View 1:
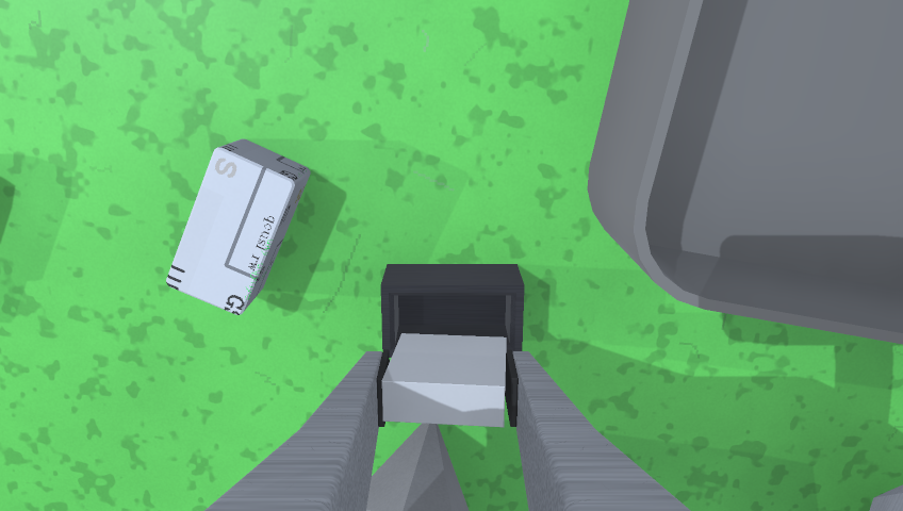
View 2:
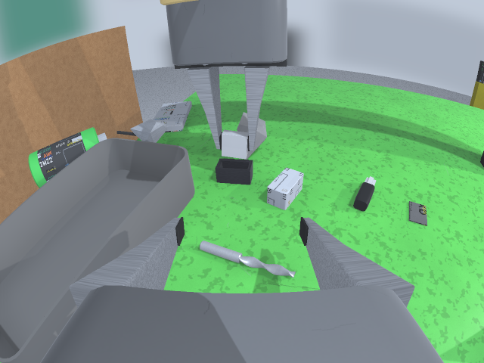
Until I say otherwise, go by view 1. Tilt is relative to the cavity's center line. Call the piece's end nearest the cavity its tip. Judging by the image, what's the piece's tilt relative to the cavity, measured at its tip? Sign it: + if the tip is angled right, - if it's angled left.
6°
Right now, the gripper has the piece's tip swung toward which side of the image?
Right
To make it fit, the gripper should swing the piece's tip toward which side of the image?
Left
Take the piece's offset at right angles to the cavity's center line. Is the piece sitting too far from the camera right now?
Yes
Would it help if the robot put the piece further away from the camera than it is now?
No
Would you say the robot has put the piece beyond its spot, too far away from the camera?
Yes
